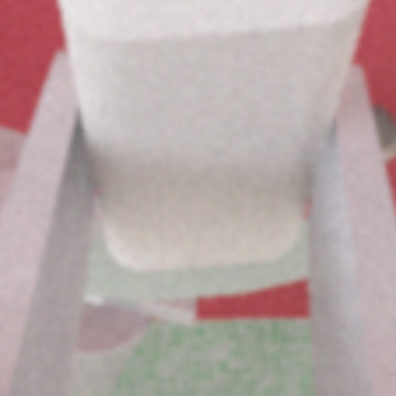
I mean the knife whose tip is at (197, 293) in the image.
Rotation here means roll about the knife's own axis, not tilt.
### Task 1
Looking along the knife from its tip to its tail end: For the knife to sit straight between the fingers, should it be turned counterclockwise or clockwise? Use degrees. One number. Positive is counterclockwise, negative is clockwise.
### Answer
8
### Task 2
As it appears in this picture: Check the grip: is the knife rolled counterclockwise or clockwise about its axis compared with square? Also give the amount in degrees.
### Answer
counterclockwise, 8 degrees
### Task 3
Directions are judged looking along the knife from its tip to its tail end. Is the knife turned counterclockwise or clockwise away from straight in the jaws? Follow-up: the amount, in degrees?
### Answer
clockwise, 8 degrees
